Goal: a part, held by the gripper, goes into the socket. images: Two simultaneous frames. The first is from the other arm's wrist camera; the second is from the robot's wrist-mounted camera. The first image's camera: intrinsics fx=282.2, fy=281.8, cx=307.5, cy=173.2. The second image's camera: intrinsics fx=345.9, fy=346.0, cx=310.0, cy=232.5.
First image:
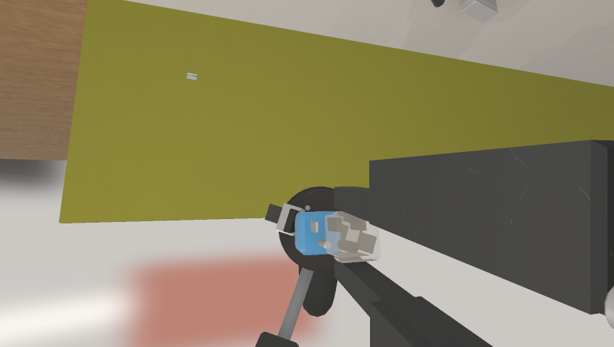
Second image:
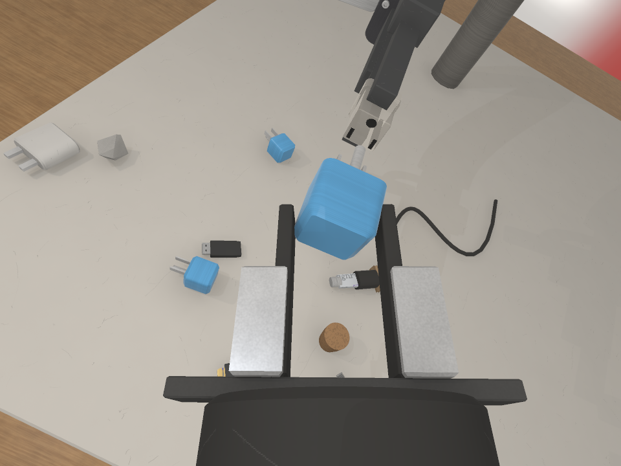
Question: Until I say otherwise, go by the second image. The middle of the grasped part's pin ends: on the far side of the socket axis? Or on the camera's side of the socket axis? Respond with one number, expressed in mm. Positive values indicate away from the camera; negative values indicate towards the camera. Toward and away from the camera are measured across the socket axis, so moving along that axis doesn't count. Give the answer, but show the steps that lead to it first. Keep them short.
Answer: The second image: leading end at [355, 156], socket at [365, 131]
The first image: leading end at [327, 235], socket at [341, 233]
Let g be the gap along the axis, d the offset away from the second image's camera, and s the offset to the right in the second image
s ≈ -1.0 mm
In the second image it looks 11.7 mm out along the axis: 0.64 g + 0.77 d = 11.7
In the first image it looks 2.5 mm across the axis (down is positive): -1.0 d + 0.01 s = 2.5
Solving: g = 21.3 mm, d = -2.5 mm
So: -2.5
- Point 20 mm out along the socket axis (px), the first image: [330, 231]
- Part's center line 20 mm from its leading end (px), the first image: [320, 232]
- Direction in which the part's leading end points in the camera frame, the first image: [0.18, -0.13, -0.97]
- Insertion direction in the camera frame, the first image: [0.22, -0.15, -0.96]
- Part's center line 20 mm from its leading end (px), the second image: [345, 189]
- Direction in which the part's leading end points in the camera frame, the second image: [0.28, -0.81, 0.51]
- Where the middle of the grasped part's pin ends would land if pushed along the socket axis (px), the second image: [365, 127]
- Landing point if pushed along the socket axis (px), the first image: [338, 237]
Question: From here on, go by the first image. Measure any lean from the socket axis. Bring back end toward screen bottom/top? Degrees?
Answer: Toward screen bottom, 2°
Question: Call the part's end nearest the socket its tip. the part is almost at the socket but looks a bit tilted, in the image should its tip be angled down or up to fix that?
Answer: its tip should be angled up.
